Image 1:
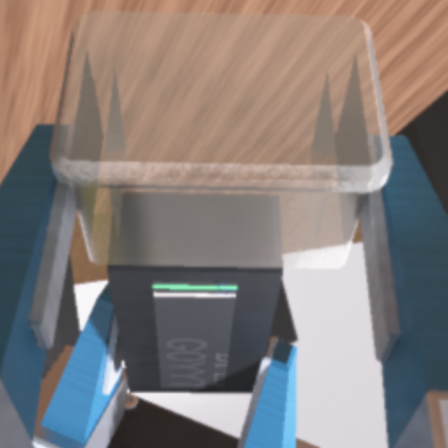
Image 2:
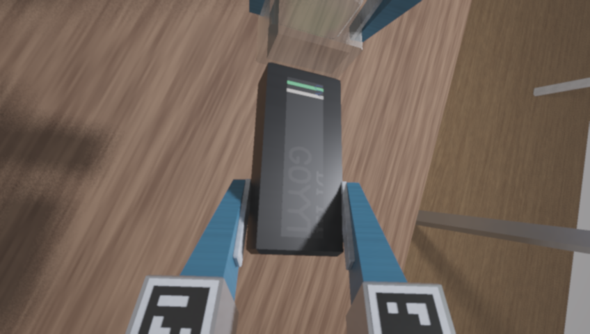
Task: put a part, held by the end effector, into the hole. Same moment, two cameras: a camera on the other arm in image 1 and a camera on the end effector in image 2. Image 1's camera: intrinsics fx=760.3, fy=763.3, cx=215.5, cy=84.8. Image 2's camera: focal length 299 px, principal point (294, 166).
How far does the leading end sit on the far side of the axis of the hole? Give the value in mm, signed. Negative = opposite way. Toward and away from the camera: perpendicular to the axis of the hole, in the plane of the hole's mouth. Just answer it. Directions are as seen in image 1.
+1

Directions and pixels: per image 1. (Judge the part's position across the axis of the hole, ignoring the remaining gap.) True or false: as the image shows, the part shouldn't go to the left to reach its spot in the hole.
True

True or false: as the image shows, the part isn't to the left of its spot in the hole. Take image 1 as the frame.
False

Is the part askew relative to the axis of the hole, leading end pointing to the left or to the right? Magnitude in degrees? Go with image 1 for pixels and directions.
Right, 1 degree

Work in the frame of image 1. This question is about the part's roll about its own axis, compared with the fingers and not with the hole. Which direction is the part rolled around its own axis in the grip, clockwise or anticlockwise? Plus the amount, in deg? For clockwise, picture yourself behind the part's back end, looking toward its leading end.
Clockwise, 21 degrees

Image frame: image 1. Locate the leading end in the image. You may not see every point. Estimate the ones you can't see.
(196, 226)

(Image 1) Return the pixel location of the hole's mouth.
(217, 195)

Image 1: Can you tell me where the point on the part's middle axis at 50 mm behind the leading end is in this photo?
(193, 343)

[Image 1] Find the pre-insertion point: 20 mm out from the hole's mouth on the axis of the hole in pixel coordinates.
(215, 258)

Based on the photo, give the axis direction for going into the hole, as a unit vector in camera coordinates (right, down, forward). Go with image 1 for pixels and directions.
[0.02, -0.63, -0.78]

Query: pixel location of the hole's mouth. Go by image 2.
(307, 55)

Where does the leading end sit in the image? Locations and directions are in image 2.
(298, 78)

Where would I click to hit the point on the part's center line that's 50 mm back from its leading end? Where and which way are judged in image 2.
(294, 217)

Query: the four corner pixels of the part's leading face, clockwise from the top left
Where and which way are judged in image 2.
(271, 62), (335, 78), (322, 92), (262, 79)

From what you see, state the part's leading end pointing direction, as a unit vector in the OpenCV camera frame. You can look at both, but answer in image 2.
[0.03, -0.96, 0.29]

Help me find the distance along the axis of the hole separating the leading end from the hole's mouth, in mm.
10 mm

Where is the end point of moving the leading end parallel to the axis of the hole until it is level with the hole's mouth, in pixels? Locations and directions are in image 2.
(299, 54)

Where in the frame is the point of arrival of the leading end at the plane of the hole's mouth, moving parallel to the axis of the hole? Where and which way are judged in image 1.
(196, 192)
